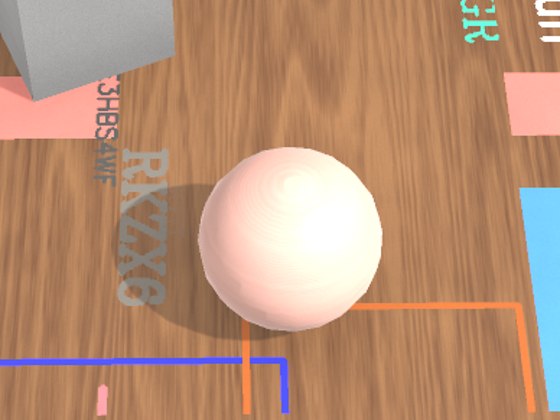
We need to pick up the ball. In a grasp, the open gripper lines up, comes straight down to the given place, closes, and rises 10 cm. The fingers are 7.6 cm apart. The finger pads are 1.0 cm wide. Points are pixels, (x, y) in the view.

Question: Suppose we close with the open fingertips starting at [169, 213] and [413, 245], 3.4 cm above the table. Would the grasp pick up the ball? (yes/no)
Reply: yes
